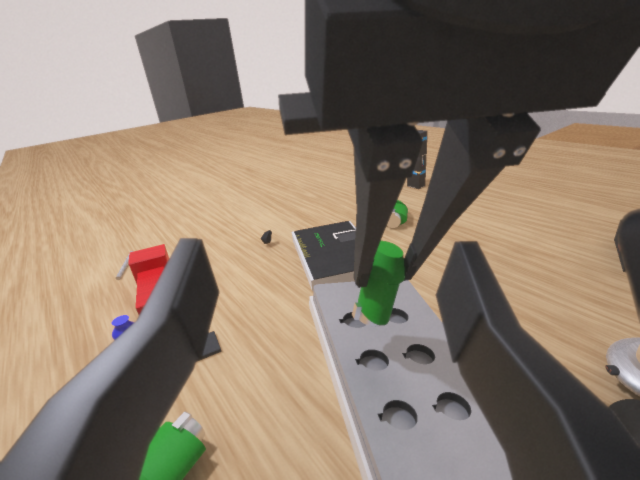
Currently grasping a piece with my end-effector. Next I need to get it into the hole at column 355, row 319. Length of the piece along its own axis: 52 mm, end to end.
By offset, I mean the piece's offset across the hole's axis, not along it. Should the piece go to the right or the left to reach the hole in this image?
The left

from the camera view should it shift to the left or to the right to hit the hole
to the left

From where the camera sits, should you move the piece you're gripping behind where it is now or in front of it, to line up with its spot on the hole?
Behind

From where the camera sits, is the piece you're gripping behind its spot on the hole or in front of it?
In front

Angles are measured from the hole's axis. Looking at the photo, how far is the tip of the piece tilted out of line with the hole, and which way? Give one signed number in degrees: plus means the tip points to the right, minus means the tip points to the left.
-6°

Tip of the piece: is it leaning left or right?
Left.

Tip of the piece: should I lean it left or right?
Right.
